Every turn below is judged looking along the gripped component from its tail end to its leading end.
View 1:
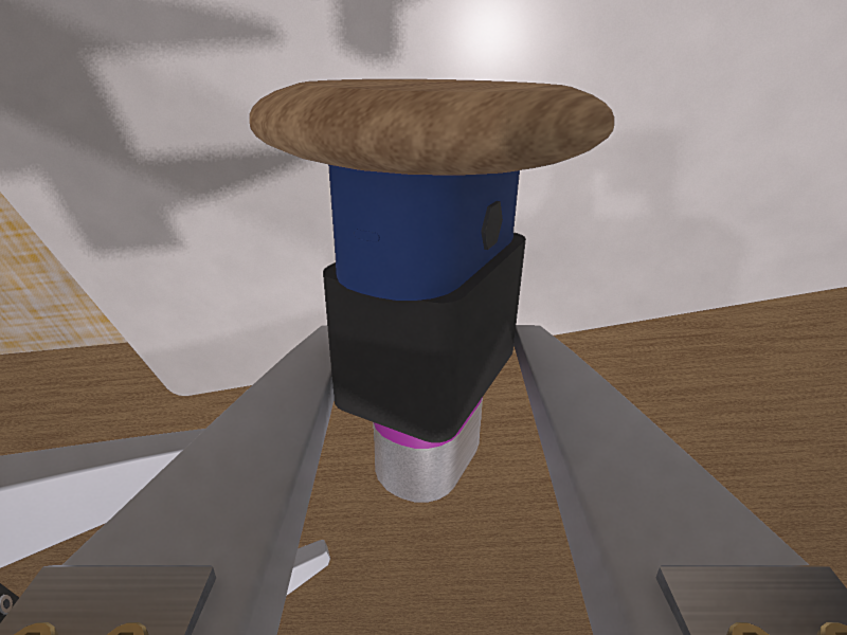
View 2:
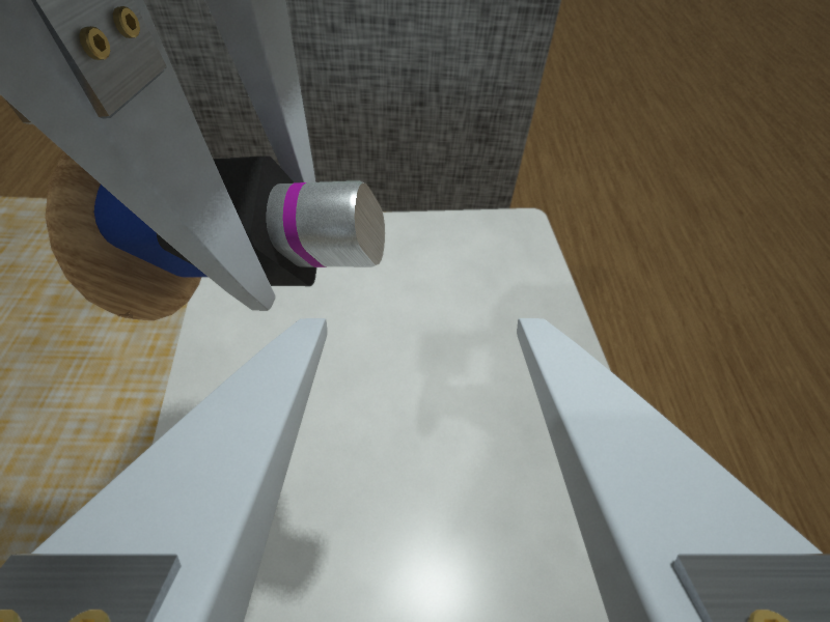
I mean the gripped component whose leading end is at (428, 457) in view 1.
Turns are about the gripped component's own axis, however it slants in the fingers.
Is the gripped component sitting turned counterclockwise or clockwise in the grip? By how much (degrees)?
clockwise, 28°
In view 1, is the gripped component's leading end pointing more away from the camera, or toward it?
away
